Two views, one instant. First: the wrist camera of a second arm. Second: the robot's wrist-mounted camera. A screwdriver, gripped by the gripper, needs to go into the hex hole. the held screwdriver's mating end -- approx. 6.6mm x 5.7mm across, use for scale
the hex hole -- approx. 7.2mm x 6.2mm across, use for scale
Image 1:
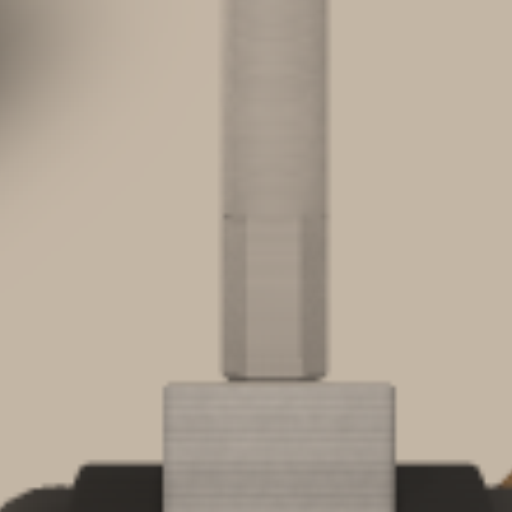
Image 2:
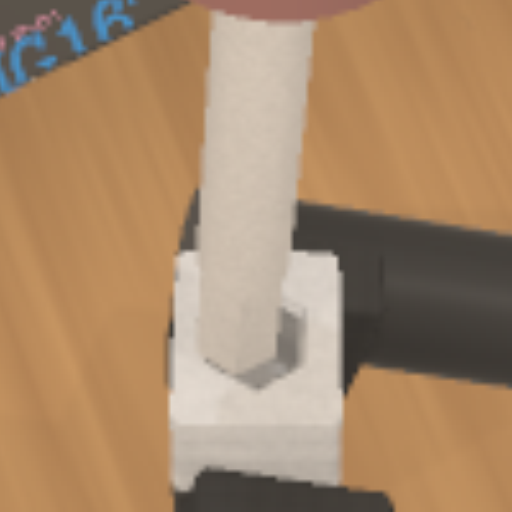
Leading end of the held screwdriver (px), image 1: [274, 380]
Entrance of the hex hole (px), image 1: [279, 385]
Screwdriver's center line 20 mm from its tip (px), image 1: [274, 54]
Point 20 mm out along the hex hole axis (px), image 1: [279, 57]
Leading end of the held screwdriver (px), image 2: [236, 336]
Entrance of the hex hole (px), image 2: [256, 335]
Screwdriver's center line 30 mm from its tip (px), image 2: [258, 75]
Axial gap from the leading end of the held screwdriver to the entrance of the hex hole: 0.000 m
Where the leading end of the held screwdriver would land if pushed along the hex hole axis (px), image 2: [236, 338]
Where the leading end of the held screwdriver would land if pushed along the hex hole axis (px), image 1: [274, 385]
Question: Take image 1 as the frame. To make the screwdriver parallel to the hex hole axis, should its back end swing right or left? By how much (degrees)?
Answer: 0°
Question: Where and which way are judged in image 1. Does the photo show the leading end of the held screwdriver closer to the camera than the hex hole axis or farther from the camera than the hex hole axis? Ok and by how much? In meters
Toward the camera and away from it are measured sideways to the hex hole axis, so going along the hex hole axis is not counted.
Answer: Farther, 0.001 m
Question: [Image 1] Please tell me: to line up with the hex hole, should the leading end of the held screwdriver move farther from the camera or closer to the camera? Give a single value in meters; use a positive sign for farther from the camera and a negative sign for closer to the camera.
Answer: -0.001
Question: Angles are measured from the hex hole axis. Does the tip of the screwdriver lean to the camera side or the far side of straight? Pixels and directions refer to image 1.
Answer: It leans to the far side, by 3°.
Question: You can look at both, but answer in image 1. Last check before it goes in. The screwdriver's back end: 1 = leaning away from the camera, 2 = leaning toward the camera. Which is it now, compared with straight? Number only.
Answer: 2
